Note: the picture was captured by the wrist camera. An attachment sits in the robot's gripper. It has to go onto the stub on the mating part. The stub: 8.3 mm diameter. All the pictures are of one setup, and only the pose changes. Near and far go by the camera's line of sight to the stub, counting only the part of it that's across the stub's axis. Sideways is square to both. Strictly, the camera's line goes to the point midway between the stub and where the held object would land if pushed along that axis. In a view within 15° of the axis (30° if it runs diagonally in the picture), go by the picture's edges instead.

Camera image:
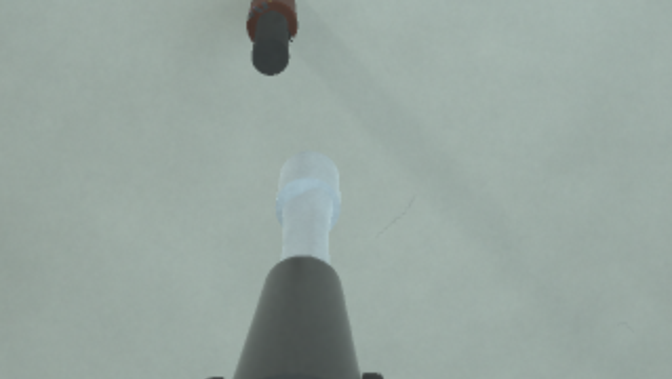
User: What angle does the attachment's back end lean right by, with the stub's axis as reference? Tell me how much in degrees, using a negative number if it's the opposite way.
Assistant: -3
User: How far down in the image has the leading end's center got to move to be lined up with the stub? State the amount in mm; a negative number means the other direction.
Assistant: -27.5
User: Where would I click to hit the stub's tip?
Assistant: (270,57)
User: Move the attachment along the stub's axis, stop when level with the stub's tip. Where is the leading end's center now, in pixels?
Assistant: (309,176)

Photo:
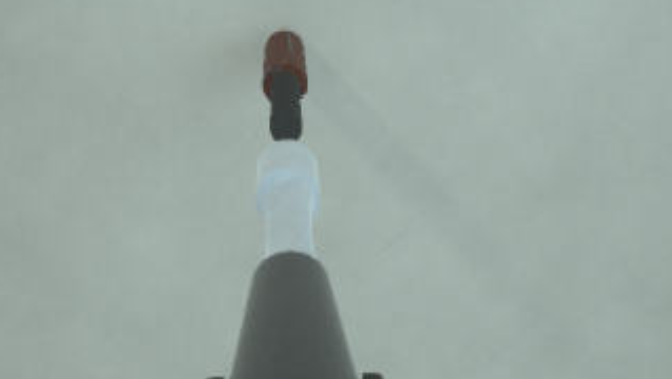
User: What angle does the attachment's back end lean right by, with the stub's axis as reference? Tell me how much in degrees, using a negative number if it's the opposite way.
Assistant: 0
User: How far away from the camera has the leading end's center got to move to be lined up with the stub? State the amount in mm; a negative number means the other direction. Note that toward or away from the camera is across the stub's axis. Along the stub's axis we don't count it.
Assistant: 0.0
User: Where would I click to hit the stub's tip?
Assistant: (286,128)
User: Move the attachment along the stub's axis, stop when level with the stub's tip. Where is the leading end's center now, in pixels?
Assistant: (286,128)

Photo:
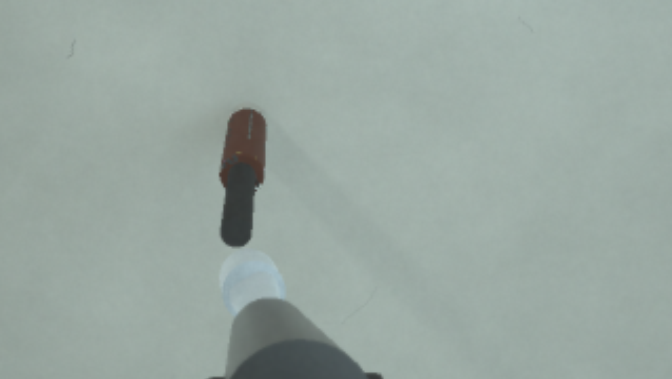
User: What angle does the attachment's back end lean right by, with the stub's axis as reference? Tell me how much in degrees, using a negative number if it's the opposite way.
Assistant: 4
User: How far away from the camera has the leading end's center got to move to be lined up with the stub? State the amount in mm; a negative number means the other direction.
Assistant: 2.1
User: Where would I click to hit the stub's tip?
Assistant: (235,232)
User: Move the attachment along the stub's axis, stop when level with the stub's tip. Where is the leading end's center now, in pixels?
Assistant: (251,226)

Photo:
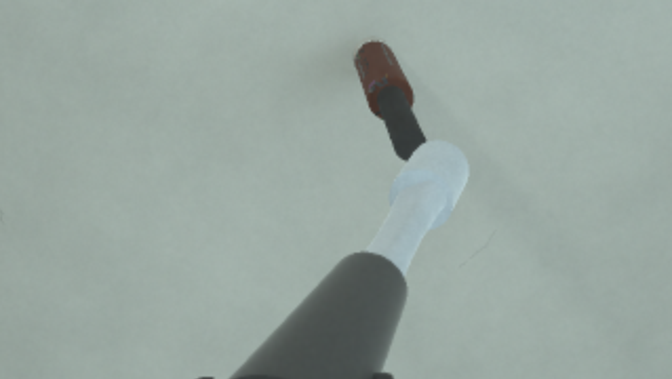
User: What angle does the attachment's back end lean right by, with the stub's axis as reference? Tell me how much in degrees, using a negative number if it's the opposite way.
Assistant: -18
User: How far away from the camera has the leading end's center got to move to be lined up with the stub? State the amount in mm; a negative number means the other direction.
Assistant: 2.2
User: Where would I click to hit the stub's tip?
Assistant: (410,145)
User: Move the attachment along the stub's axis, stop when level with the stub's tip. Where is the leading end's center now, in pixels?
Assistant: (421,131)

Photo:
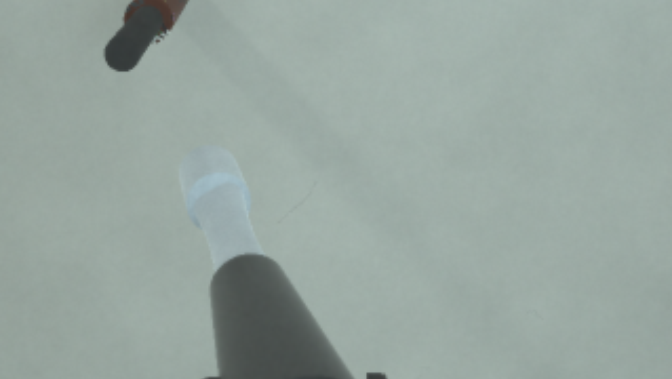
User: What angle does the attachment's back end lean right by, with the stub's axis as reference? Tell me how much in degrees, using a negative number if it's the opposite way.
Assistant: 9
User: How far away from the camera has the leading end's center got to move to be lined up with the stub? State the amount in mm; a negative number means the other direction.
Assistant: -14.3
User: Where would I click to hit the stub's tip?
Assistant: (121,54)
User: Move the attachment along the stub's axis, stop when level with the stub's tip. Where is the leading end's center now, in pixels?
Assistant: (211,158)
